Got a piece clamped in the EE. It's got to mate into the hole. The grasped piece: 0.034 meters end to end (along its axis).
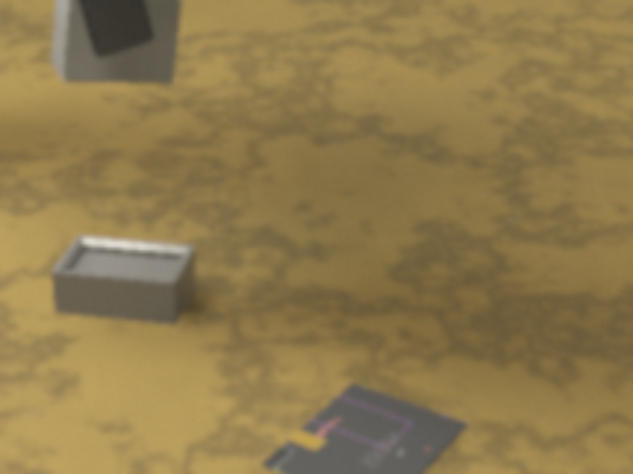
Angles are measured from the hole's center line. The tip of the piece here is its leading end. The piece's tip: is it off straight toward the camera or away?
Toward, by 3°.

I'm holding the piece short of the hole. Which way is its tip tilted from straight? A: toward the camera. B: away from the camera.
A

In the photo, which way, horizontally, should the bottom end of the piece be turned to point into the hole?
Right

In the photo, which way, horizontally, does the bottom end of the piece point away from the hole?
Left

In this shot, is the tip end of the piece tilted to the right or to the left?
It's tilted to the left.
